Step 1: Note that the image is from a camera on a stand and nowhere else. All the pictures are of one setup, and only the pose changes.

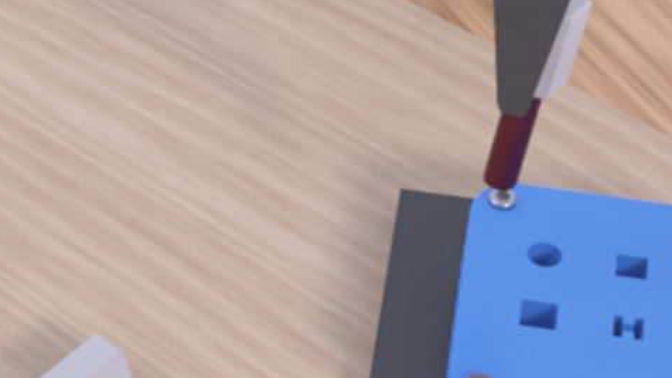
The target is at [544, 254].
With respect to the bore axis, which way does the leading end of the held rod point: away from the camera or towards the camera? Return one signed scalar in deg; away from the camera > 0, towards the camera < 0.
1

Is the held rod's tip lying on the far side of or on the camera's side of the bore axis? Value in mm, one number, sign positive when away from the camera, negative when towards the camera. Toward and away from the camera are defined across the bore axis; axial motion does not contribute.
-3
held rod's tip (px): [500, 178]
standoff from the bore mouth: 20 mm

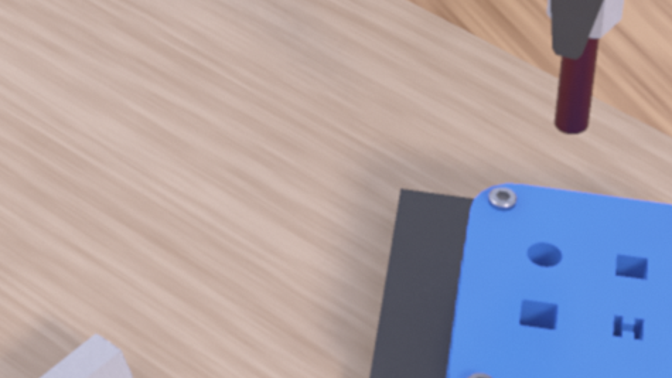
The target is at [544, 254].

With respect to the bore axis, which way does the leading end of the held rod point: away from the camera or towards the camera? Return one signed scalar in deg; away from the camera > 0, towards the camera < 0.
2

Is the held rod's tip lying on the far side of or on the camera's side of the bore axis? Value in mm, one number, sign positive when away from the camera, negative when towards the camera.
11
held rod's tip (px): [571, 123]
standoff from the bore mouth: 23 mm

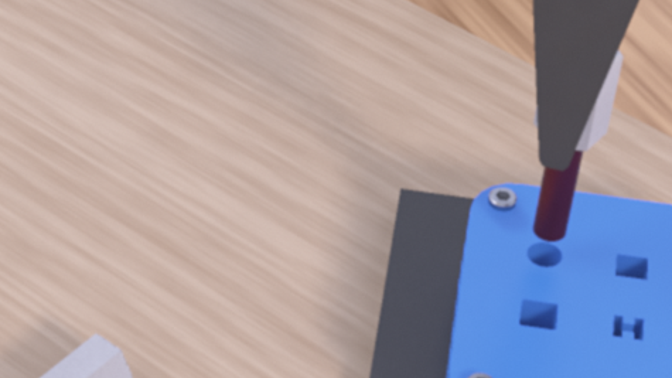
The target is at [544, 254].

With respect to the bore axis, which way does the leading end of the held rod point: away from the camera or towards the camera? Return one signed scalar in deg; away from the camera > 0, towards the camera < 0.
0

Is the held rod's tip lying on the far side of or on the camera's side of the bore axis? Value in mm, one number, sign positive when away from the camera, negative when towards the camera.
0
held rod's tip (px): [549, 230]
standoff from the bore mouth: 6 mm

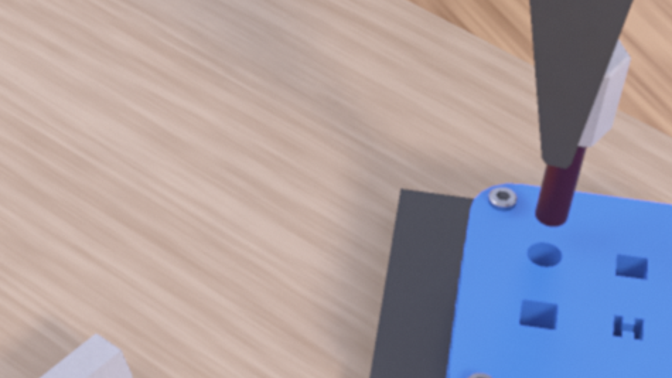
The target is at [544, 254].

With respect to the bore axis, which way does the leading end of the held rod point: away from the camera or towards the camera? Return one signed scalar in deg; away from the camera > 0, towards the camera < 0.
5

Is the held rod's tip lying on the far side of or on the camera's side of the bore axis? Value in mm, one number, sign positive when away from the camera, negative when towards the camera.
4
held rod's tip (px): [551, 214]
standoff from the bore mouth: 6 mm

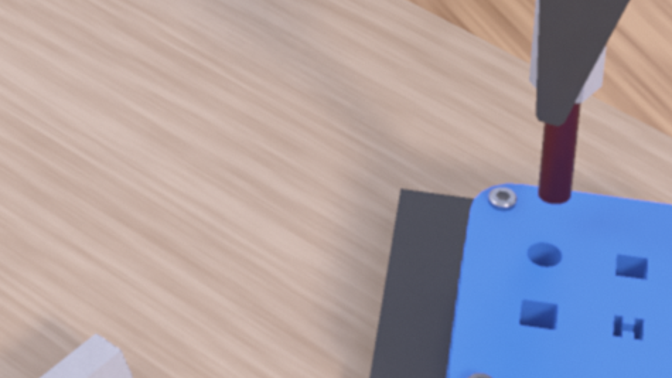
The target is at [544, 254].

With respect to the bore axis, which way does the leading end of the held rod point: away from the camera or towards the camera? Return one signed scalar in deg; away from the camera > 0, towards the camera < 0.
-4

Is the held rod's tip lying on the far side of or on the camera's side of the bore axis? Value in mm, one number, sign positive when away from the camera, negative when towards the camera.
8
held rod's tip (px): [554, 194]
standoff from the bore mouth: 8 mm

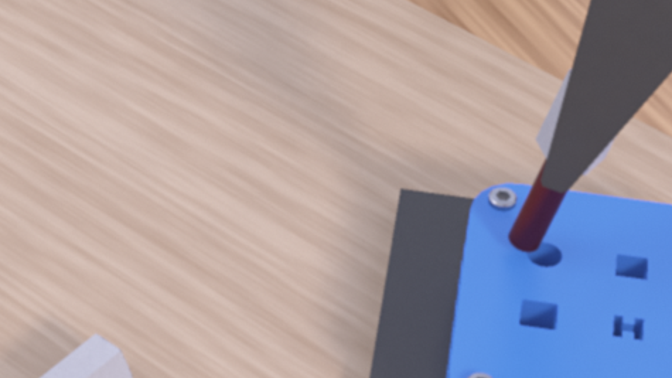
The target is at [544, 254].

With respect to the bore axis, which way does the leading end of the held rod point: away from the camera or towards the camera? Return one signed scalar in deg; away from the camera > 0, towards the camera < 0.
2

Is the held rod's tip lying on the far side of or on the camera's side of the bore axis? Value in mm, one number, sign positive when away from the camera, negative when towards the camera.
0
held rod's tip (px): [524, 239]
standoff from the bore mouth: 2 mm

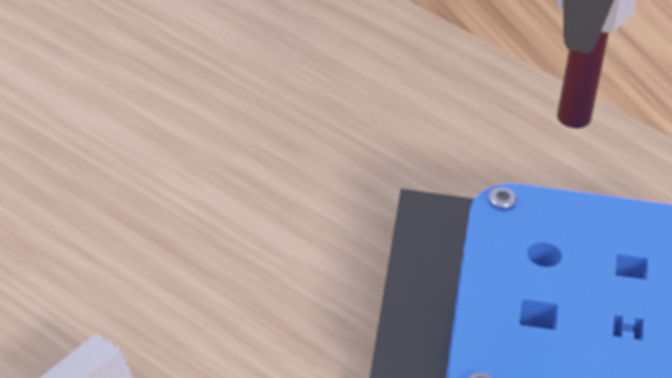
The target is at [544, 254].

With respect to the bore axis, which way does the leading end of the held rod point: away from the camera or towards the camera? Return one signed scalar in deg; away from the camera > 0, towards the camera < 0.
2

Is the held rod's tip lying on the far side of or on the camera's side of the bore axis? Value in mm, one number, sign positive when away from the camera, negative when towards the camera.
7
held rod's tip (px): [574, 116]
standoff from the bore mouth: 28 mm

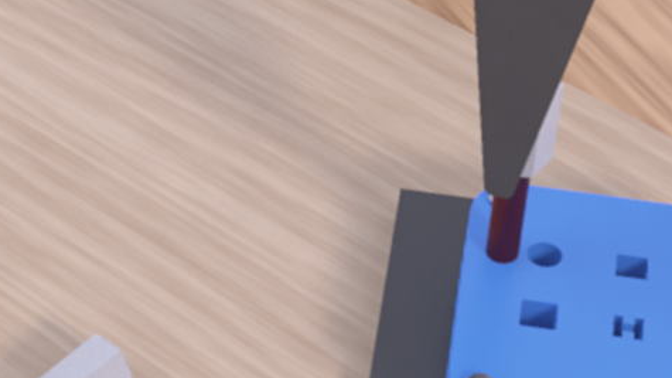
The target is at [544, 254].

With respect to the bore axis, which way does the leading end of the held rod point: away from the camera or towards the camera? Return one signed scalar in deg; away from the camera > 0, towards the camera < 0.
2
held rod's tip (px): [502, 251]
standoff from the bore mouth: 0 mm
